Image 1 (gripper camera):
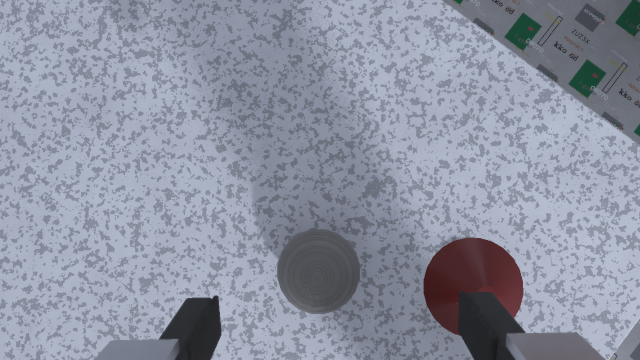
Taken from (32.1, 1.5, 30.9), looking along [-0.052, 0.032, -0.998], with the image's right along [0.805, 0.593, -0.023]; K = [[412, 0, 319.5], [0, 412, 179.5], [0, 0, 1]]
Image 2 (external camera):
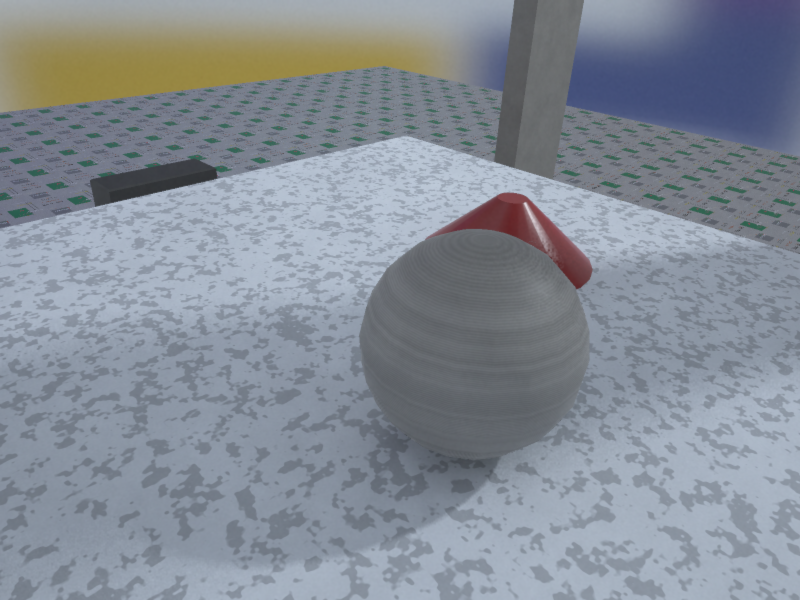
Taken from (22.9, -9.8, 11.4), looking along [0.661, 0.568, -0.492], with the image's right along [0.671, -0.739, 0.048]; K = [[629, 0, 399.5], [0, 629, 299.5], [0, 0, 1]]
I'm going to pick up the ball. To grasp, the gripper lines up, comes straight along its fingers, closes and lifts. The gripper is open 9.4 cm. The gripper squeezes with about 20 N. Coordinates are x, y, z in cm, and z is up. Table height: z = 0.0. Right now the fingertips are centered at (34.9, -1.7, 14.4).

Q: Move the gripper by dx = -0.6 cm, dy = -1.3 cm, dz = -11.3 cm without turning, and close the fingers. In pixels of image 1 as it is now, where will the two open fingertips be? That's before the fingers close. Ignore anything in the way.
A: (245, 280) and (386, 277)

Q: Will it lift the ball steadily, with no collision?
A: Yes

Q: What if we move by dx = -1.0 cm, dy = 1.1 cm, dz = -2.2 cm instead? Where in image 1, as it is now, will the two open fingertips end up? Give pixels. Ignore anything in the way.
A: (230, 268) and (438, 264)

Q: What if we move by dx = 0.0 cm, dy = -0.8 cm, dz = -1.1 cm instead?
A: (215, 323) and (439, 319)

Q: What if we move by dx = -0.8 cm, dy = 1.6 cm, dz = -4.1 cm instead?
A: (248, 257) and (438, 253)
